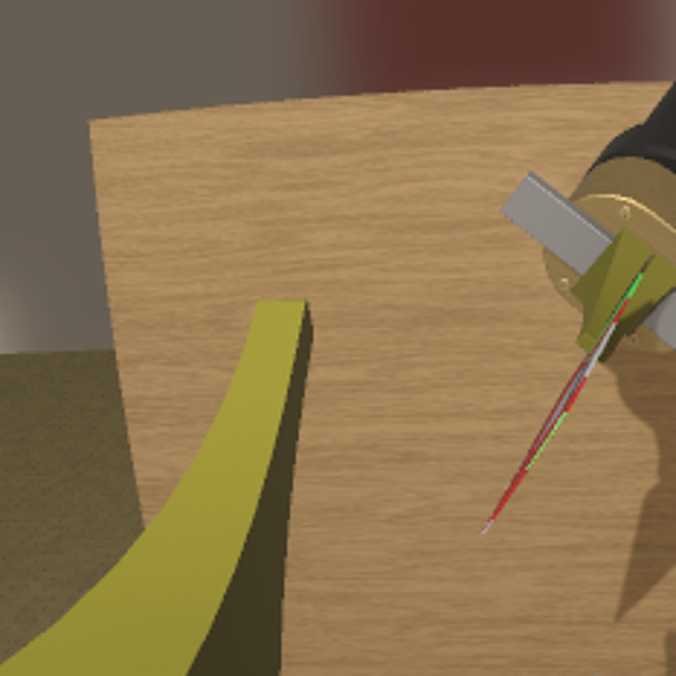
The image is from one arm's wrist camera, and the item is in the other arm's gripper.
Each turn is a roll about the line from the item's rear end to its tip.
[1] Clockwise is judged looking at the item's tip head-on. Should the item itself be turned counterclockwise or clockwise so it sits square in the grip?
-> Clockwise
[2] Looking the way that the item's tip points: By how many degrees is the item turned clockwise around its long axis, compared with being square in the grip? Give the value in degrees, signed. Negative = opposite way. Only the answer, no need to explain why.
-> 8
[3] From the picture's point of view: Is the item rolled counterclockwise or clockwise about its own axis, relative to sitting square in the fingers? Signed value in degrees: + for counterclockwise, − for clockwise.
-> 8
